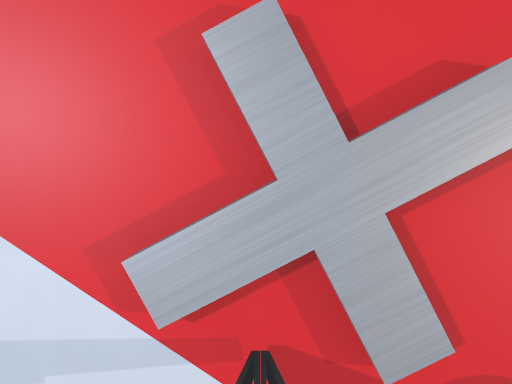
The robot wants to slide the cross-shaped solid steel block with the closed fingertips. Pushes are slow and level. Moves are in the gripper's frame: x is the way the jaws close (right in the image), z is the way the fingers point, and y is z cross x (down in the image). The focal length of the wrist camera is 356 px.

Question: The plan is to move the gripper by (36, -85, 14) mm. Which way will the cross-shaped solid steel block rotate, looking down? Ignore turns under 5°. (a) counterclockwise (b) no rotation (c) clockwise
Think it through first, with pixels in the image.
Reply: The push goes from (260, 361) to (352, 145).
In the image, it goes mostly up.
The center of mass is at (327, 195).
The push's line passes through the center of mass.
Pushing up, through the center of mass, slides it with almost no turn.
Answer: b

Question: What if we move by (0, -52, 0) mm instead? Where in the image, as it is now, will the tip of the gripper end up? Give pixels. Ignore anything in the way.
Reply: (260, 239)
